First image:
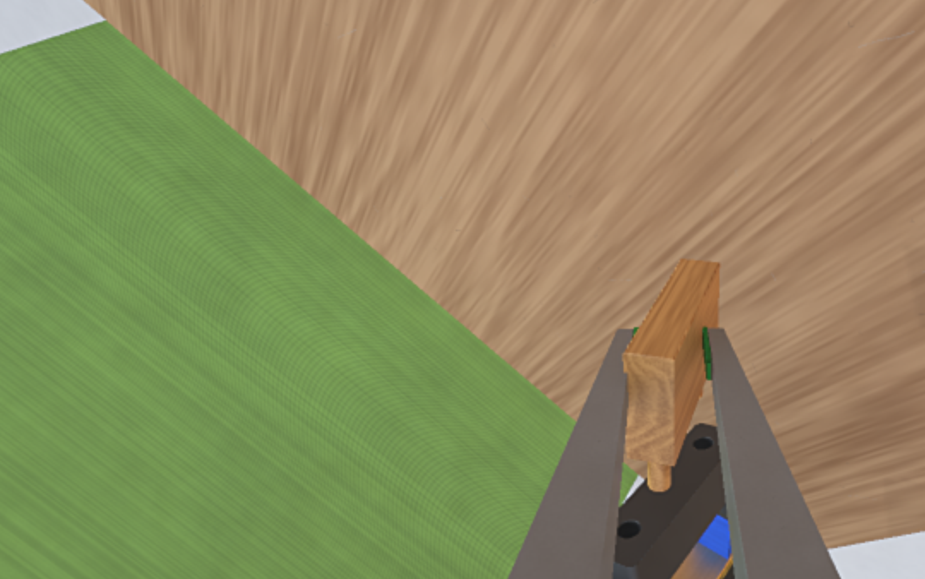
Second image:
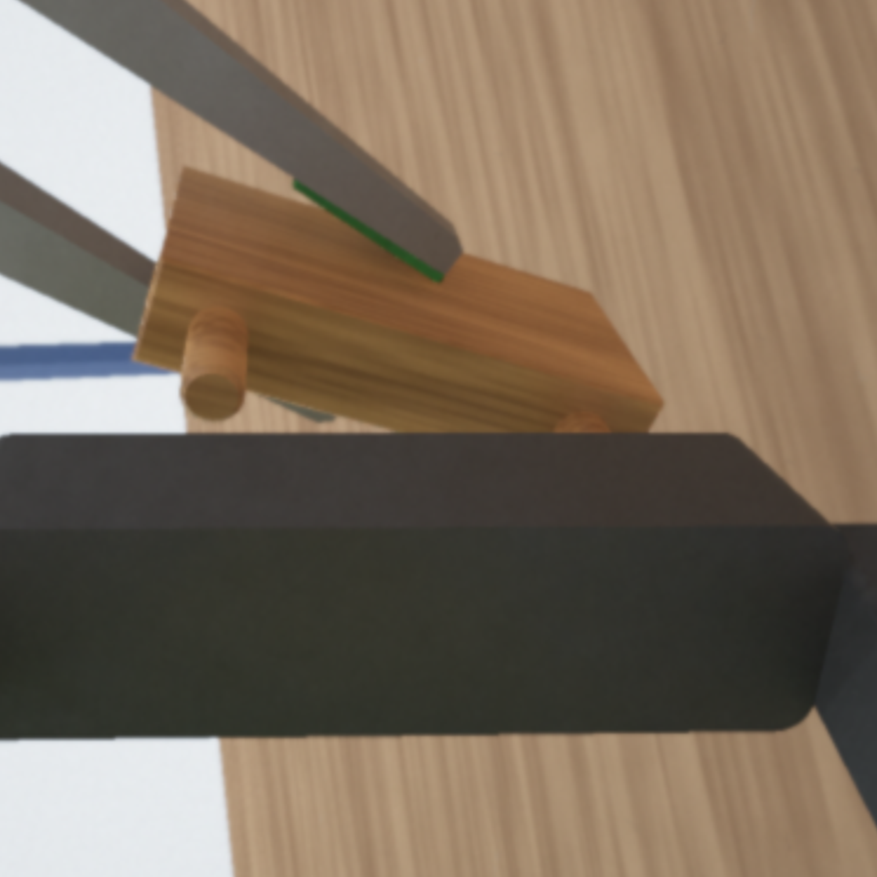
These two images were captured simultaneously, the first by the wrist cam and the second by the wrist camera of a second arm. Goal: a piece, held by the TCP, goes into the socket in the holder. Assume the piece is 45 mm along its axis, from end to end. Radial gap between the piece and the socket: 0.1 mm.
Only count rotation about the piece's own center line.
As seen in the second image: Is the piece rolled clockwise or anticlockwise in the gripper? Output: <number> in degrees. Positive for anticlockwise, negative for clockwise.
15

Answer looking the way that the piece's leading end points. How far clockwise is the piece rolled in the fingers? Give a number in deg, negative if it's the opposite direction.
15

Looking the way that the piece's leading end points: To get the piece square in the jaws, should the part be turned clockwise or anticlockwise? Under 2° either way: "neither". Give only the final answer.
Anticlockwise
